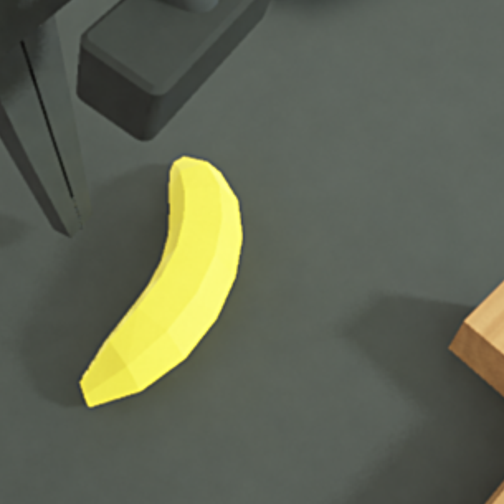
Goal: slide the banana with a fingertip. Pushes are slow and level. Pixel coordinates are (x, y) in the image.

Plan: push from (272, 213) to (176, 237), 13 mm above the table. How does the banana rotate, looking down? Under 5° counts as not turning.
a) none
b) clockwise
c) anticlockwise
c
